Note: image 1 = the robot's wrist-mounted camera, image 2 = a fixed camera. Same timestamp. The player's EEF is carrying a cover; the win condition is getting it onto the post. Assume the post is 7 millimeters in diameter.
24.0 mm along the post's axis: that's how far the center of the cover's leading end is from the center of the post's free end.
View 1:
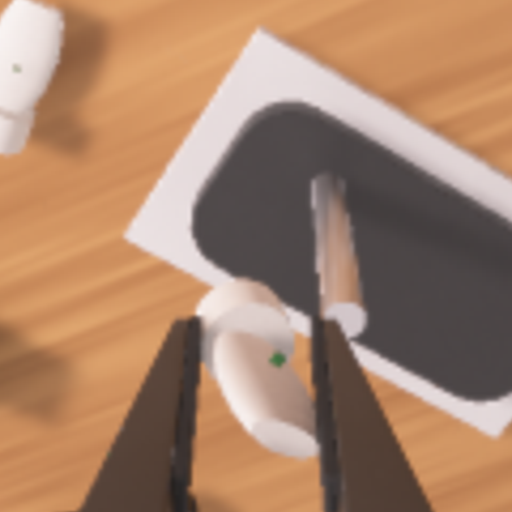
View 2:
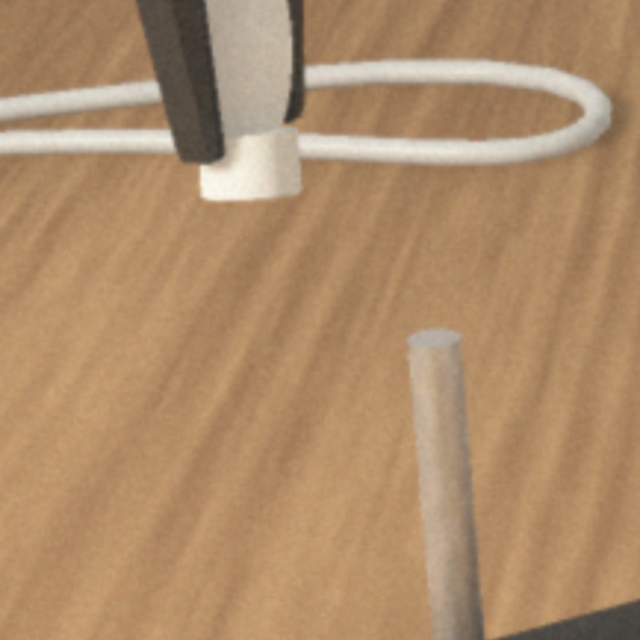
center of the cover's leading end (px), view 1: (238, 320)
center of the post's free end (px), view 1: (344, 319)
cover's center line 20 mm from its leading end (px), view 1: (265, 389)
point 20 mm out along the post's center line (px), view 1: (353, 390)
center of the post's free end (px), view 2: (434, 338)
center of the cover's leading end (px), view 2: (252, 195)
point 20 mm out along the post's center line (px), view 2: (422, 195)
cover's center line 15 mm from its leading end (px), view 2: (244, 79)
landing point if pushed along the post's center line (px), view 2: (268, 368)
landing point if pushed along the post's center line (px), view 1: (241, 241)
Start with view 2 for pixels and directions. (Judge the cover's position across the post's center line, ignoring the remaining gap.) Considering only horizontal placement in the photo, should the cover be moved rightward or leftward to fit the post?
It should be moved rightward.
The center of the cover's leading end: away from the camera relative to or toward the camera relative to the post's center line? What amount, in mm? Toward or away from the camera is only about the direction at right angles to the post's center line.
5.8 mm toward
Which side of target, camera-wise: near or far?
Near.
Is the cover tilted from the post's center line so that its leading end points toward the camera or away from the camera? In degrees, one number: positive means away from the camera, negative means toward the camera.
-12
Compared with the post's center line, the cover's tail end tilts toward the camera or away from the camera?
away
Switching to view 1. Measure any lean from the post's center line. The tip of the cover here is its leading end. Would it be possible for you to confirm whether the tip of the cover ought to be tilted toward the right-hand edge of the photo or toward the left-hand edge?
It ought to be tilted toward the right-hand edge.
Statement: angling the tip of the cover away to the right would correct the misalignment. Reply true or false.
true
